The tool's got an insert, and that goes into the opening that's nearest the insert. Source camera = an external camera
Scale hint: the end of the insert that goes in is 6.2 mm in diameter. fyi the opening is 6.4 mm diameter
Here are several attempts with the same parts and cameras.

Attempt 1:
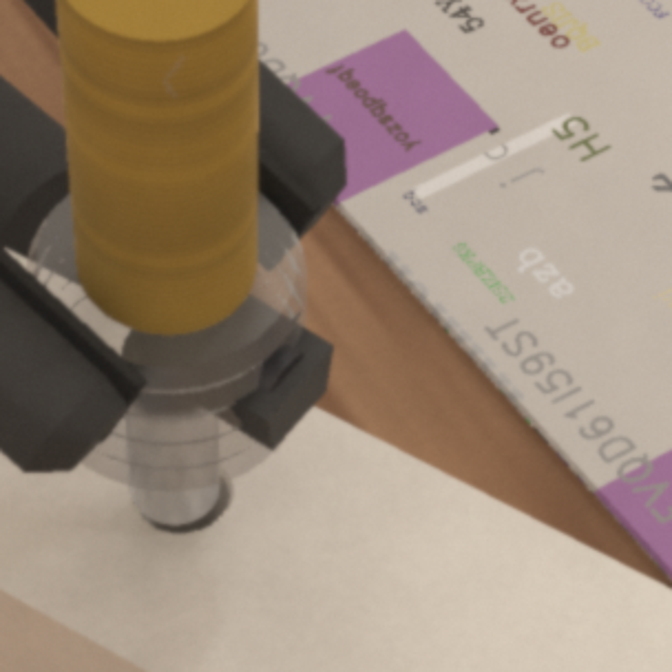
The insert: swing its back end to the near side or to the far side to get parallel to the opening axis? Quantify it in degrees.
Far side, 7.9°

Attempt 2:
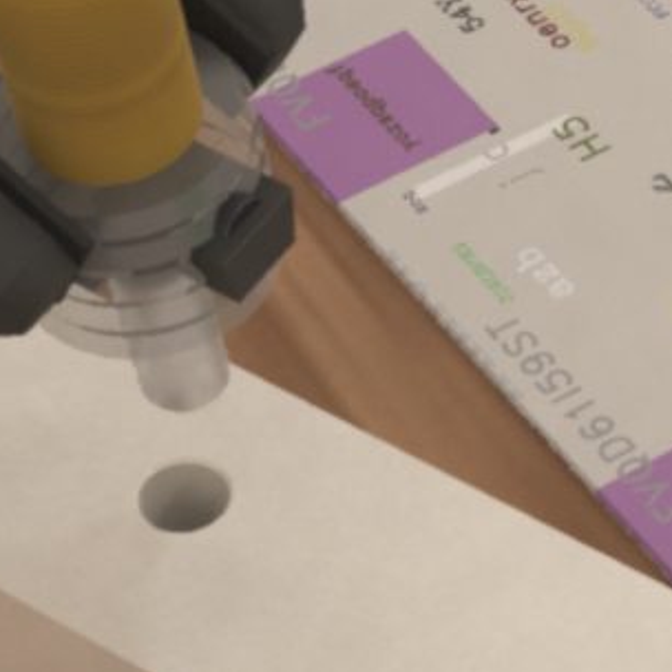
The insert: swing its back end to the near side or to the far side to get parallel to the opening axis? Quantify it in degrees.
Far side, 3.5°

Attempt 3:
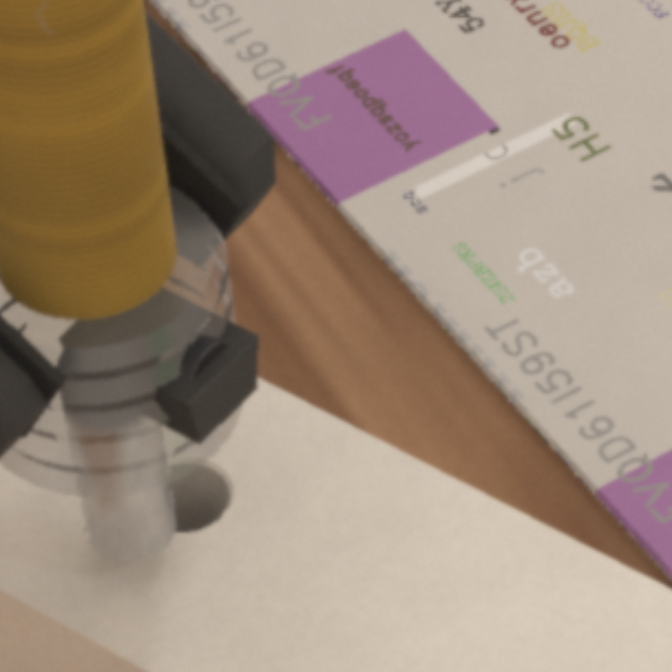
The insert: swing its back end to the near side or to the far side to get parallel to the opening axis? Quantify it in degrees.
Near side, 1.6°

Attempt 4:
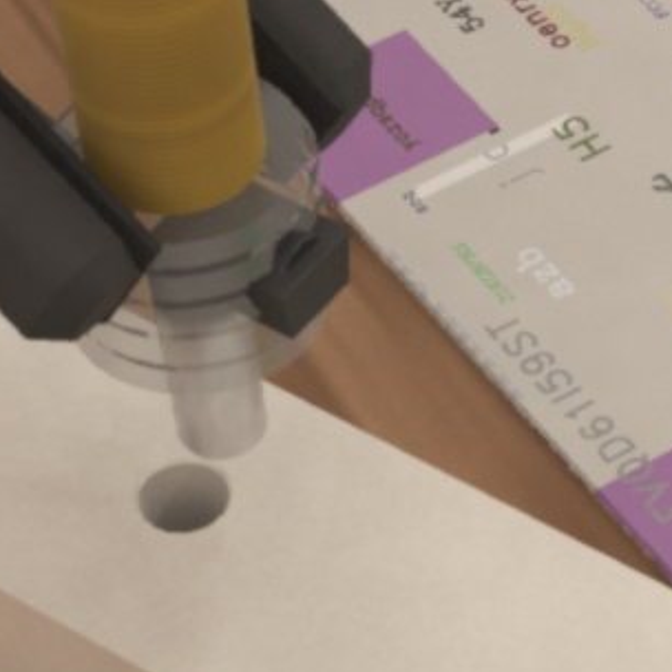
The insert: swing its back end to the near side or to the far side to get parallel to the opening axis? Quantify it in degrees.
0.0°

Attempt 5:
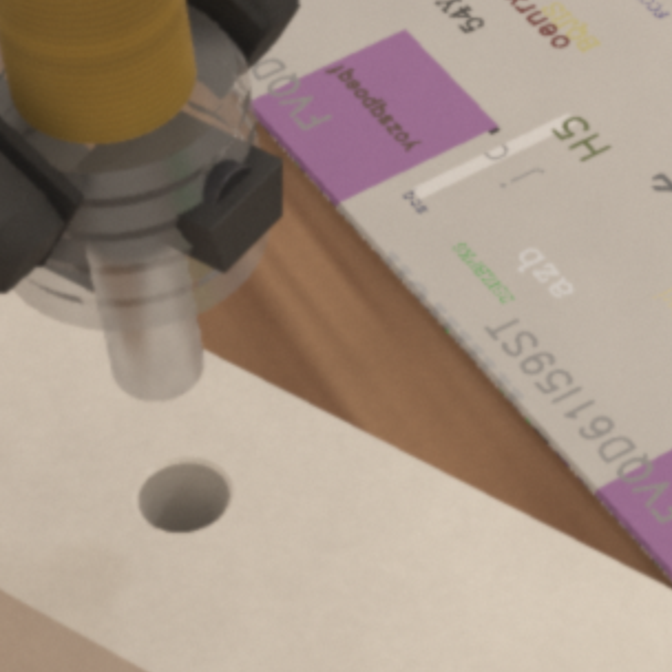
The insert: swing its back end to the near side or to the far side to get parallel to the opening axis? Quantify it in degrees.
0.0°

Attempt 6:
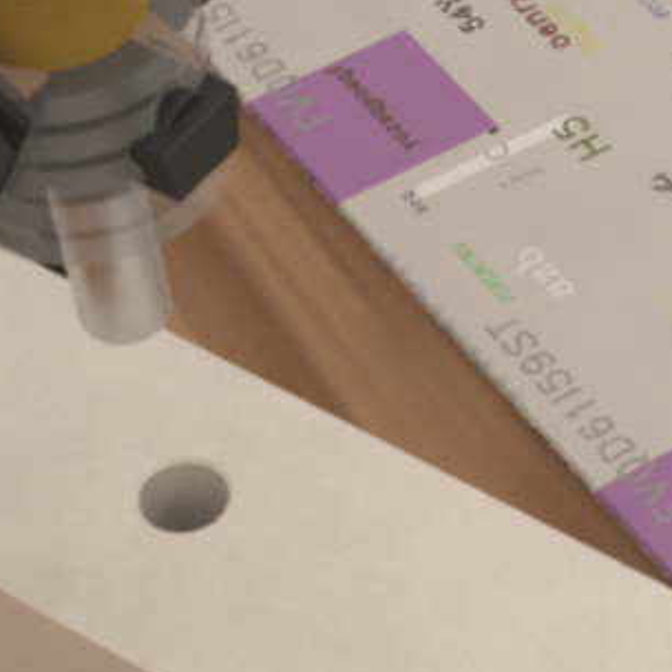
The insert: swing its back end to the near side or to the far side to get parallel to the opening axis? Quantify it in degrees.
Near side, 1.6°

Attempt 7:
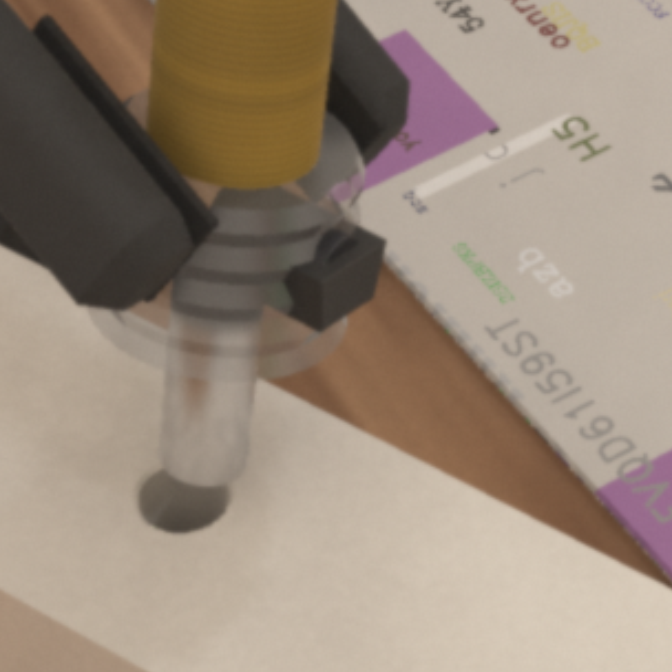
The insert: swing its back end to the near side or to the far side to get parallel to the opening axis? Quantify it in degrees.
Near side, 11.2°

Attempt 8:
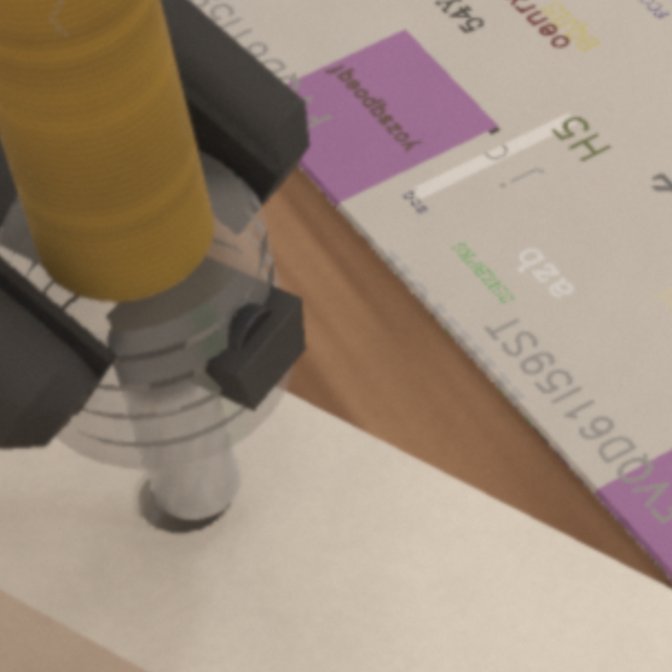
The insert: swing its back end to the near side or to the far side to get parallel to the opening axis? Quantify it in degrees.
Far side, 1.7°
